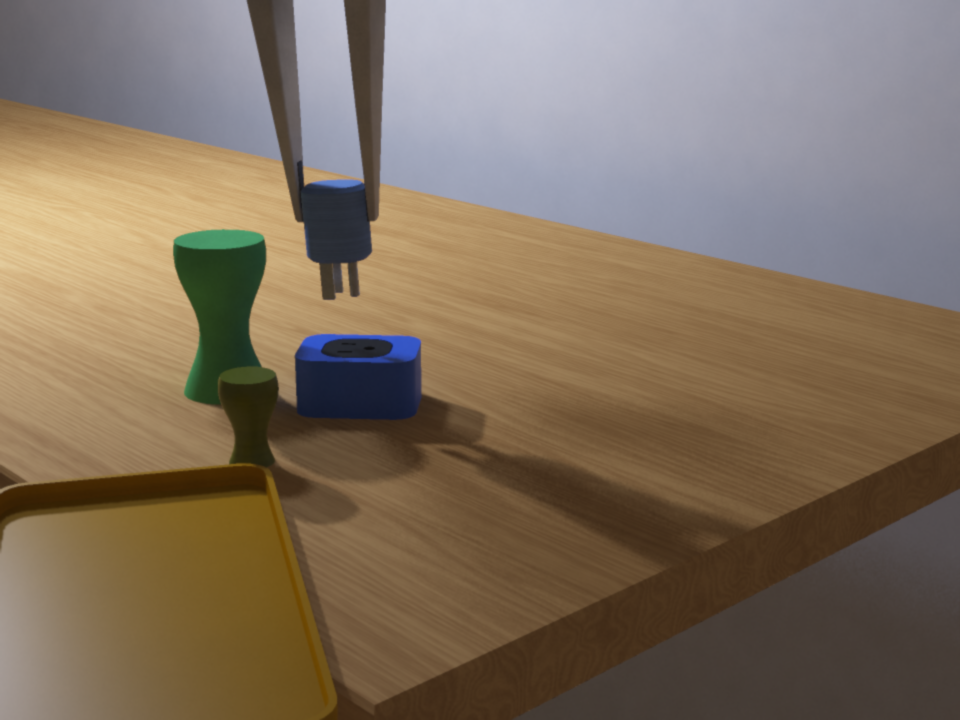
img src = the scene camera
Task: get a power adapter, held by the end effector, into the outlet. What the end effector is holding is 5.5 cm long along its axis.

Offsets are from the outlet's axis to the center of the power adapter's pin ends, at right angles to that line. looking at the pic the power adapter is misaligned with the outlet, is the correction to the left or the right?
to the right
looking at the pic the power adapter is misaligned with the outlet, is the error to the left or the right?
to the left
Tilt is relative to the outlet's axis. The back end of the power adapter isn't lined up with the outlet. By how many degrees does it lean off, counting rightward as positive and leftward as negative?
-3.3°
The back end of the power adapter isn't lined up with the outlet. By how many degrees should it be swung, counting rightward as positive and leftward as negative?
+3.3°
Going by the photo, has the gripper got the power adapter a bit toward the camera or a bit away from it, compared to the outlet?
A bit away from the camera, 5 mm.
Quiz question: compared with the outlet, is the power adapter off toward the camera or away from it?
Away from it
